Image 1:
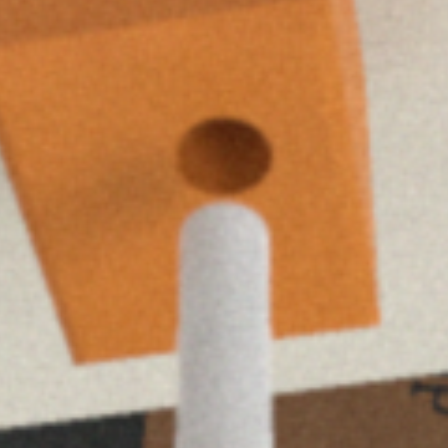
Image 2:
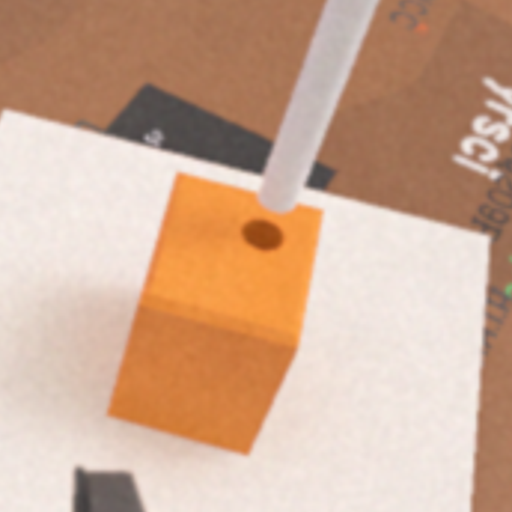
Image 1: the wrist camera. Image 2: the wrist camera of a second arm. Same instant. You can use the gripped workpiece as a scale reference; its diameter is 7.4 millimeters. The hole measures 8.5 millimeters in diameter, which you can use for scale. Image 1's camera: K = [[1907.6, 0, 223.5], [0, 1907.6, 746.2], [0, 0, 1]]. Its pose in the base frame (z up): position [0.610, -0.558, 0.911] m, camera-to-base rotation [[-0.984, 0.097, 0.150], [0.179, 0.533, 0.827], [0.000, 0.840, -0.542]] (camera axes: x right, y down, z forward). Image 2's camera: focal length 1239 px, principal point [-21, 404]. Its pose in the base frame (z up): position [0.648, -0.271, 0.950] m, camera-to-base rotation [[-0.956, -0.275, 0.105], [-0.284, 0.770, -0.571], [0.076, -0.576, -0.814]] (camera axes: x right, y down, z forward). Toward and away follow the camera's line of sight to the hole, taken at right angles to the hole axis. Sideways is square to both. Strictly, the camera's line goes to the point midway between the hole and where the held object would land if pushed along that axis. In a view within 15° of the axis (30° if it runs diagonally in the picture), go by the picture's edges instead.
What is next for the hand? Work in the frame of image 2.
It's lined up and straight, so guide it straight in.

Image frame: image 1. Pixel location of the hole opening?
[224, 157]

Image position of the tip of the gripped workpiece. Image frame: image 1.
[224, 237]

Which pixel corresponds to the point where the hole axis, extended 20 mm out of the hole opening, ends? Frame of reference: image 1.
[224, 324]

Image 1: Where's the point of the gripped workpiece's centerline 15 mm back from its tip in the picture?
[224, 369]

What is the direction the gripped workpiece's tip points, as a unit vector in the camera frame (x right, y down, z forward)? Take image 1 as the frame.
[0.00, -0.84, 0.54]

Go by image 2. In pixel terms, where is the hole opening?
[262, 234]

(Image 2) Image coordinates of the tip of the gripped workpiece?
[276, 198]

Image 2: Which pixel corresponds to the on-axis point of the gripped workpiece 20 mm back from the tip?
[308, 116]

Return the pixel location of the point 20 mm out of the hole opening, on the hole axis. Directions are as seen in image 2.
[292, 158]

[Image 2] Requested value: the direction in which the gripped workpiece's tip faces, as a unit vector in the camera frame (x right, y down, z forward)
[-0.08, 0.58, 0.81]

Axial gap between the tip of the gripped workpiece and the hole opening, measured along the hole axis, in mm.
10 mm

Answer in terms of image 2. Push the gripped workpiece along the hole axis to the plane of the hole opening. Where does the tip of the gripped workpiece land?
[262, 234]

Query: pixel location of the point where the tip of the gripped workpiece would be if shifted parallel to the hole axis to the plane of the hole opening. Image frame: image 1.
[224, 157]

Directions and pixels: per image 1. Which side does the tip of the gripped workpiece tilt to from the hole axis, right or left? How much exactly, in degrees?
0°

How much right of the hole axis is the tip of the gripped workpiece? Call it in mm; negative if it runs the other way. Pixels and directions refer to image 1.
0
